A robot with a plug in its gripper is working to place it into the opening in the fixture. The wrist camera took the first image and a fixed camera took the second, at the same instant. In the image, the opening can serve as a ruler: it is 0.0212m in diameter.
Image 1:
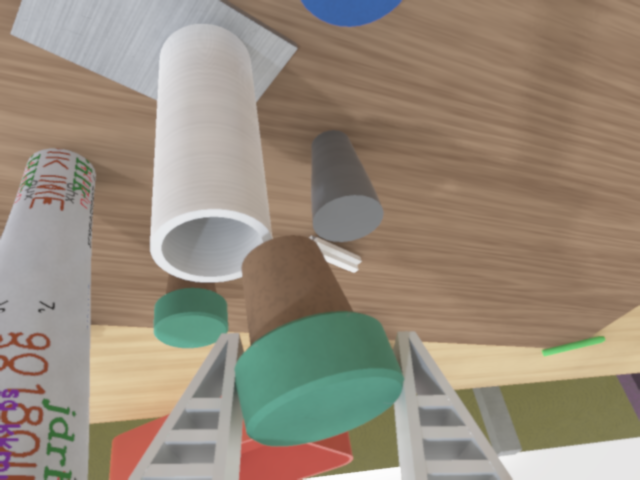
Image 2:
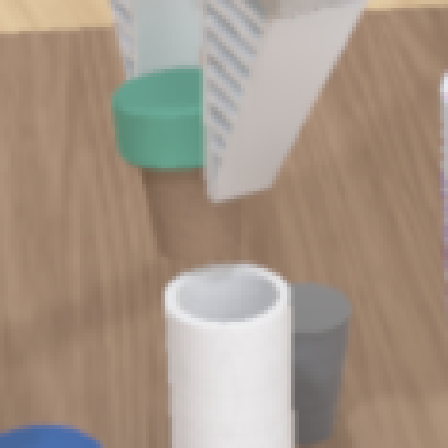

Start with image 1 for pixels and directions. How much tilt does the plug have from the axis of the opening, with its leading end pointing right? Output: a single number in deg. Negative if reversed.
-8
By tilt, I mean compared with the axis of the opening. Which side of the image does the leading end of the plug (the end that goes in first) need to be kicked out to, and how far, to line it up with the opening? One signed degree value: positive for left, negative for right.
-8°
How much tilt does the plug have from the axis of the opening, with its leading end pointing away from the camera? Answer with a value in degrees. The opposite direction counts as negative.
+1
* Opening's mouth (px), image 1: x=213, y=249
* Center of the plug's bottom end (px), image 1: x=281, y=261
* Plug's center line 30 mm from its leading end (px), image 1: x=322, y=393
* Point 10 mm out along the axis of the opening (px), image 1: x=214, y=288
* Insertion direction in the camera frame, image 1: [-0.15, -0.79, 0.59]
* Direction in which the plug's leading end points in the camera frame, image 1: [-0.29, -0.77, 0.57]
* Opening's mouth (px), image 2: x=227, y=295
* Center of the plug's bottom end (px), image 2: x=200, y=244
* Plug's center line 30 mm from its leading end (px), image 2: x=184, y=106
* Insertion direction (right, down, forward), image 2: [0.02, 0.83, 0.55]
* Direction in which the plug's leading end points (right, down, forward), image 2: [0.09, 0.89, 0.44]
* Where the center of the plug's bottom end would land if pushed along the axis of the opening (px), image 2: x=201, y=264
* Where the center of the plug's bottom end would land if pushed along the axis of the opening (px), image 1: x=279, y=244
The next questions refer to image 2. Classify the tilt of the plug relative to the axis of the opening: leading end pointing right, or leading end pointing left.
Right
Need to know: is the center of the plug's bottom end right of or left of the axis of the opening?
Left
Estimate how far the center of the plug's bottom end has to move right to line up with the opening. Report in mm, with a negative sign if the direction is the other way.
+5.1
